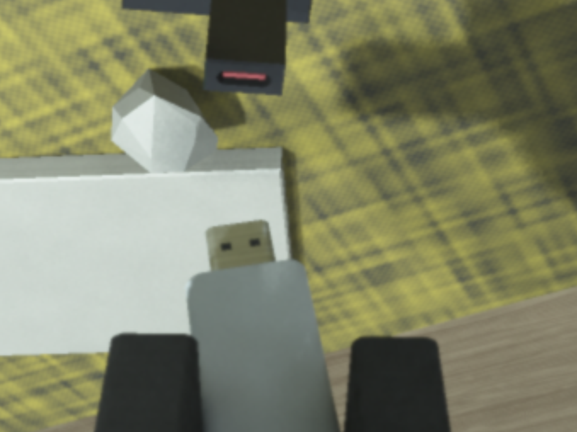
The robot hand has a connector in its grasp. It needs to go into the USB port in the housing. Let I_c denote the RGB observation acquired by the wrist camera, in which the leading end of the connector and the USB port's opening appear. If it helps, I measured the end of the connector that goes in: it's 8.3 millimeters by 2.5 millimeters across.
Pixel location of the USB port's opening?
(244, 79)

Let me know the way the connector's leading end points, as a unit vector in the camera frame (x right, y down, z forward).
[-0.18, -0.71, 0.68]

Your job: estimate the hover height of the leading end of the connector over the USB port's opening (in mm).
32.6 mm

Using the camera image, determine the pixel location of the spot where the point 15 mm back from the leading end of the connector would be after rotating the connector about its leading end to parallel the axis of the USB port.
(231, 331)

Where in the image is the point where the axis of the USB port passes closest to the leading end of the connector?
(234, 250)

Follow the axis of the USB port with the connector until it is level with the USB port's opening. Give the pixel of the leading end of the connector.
(246, 56)

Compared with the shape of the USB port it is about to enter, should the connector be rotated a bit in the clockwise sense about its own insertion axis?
Yes

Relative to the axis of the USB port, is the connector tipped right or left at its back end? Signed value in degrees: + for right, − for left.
11.1

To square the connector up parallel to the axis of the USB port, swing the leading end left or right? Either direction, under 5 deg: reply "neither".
right

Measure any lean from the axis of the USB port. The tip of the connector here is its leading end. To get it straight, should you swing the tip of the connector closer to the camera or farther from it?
farther

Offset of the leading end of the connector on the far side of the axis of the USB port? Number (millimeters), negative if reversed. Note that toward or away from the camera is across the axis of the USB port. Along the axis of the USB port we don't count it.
-4.9

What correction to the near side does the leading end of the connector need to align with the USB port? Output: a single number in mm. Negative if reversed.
-4.9
